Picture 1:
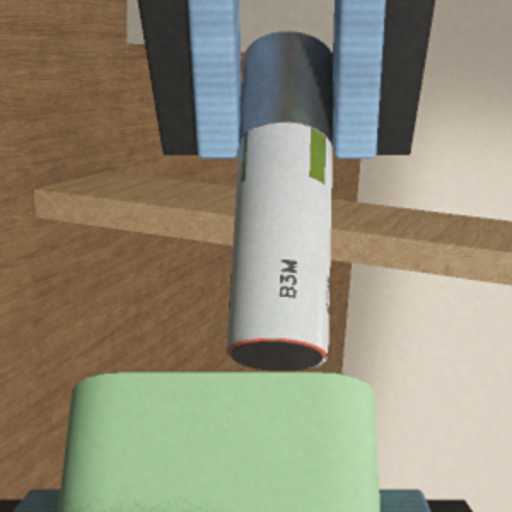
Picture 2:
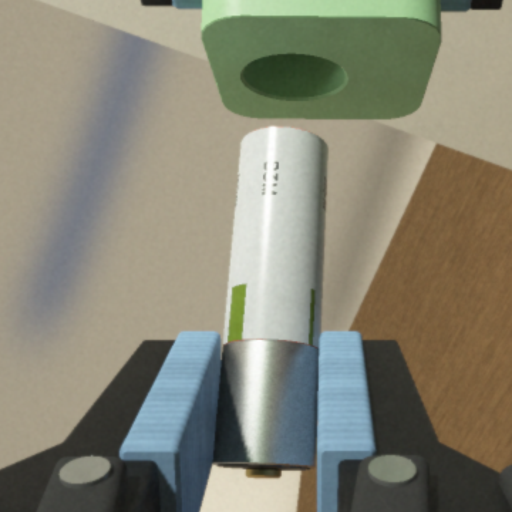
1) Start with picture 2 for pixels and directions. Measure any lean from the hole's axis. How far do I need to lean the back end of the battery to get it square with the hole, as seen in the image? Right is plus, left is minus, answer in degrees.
2°
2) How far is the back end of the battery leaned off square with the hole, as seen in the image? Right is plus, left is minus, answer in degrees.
-2°
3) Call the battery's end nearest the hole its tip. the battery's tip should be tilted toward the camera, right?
yes
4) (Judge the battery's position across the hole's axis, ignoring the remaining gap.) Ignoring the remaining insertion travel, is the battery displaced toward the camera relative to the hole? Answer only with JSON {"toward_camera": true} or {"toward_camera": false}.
{"toward_camera": false}
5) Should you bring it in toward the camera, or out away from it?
In toward the camera
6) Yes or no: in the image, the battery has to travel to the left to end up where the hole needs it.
No
